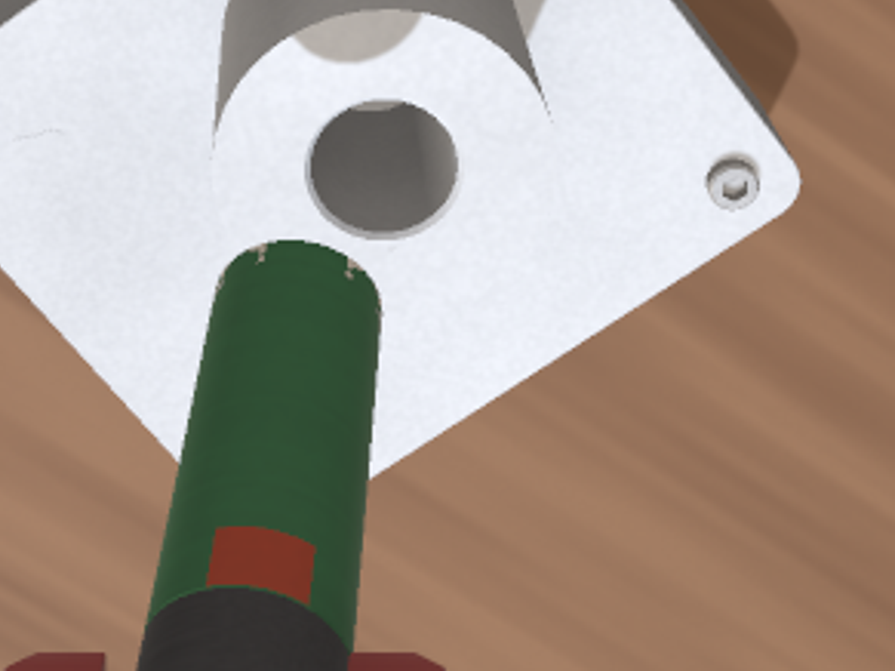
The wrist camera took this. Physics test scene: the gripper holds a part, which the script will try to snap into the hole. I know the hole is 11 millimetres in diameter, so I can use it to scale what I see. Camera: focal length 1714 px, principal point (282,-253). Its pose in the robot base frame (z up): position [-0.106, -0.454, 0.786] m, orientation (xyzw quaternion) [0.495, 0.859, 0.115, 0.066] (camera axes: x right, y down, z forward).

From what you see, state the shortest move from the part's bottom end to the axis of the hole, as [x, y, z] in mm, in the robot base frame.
[-1.6, 6.6, 0.0]
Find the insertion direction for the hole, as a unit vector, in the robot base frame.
[0.00, 0.00, -1.00]
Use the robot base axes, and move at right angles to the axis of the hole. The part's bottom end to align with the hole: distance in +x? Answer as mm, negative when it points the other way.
-2
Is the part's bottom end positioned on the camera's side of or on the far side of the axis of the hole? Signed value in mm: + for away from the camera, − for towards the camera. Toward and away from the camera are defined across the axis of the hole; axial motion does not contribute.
-2
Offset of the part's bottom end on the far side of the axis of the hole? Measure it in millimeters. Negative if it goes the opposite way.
-2
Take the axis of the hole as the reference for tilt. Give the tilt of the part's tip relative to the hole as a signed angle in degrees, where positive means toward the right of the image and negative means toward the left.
+7°
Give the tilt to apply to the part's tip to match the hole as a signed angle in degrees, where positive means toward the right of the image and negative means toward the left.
-7°
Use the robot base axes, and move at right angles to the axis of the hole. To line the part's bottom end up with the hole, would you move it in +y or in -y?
+y
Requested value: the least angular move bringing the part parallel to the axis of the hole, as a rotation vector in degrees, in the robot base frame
[0, -12, 0]
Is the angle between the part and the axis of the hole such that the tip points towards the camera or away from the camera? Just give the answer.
towards
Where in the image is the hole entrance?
(384,169)
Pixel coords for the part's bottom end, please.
(298,301)
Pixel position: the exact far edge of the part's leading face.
(305,361)
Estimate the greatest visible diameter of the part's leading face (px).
161 px
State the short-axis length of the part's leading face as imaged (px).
121 px
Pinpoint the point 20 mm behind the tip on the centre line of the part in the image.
(258,577)
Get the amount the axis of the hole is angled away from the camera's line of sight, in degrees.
29°
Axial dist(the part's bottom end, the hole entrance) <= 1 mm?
no
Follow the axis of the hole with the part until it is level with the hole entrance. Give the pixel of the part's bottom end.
(296,145)
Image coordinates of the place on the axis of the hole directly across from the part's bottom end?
(402,328)
